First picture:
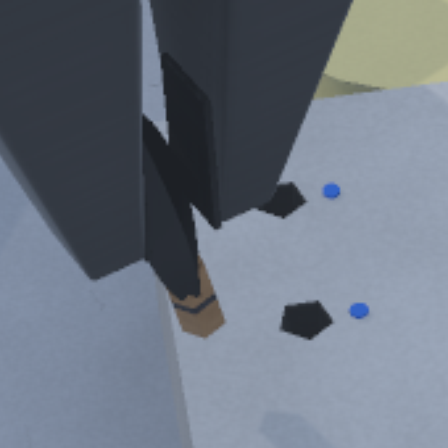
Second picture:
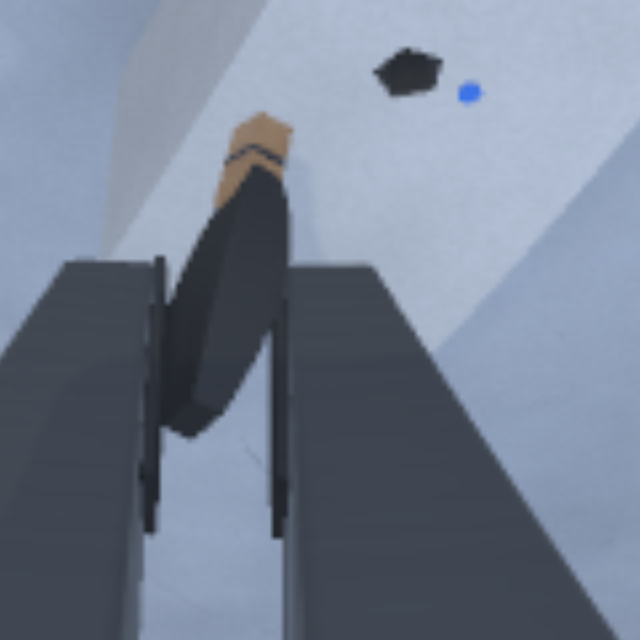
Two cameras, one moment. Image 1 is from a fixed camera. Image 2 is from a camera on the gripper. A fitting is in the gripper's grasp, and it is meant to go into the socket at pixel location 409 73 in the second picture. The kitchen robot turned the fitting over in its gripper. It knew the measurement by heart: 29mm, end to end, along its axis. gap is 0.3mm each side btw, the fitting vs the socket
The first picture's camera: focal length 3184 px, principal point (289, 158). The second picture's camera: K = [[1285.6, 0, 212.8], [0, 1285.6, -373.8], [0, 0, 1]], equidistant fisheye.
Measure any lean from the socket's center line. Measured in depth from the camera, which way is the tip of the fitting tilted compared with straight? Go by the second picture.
Away from the camera
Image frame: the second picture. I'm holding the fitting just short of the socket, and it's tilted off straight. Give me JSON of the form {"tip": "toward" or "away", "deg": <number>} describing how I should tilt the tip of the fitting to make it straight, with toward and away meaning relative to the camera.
{"tip": "toward", "deg": 6}
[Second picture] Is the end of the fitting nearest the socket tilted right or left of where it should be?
right
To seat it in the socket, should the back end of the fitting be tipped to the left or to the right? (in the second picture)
right
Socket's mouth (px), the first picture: (305, 319)
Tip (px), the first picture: (204, 322)
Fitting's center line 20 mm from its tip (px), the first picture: (154, 188)
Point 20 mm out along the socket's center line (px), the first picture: (296, 182)
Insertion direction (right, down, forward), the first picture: [0.05, 0.73, 0.68]
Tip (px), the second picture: (264, 133)
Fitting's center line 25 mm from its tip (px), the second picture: (203, 378)
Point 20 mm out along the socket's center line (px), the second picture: (437, 259)
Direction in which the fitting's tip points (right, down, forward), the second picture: [0.18, -0.31, 0.93]
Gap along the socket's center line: 6.7 mm
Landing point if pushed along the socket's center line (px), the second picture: (263, 76)
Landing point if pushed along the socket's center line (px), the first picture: (208, 367)
